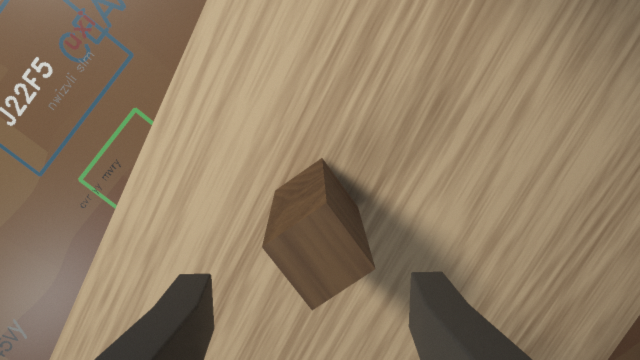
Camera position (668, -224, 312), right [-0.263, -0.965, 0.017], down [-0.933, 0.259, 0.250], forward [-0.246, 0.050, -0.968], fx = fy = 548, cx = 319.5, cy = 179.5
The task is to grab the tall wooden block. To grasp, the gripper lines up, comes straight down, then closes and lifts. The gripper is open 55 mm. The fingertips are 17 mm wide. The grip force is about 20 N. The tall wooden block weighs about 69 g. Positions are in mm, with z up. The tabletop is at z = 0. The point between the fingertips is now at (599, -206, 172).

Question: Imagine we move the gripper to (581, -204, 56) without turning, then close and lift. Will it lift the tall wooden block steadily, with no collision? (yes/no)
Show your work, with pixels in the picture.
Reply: Open fingertips: (261, 225) and (373, 224)
Their height above the table: 56 mm
Way in: clear.
The fingers overlap it by 34 mm from their tips.
Width at the pads: 48 mm
Once gripped, the pads press on it about 10° from head-on.
Weight: about 69 g
Center of mass: (317, 223), 4 mm horizontally from the middle of where it's gripped
The pads can hold that.
Answer: yes
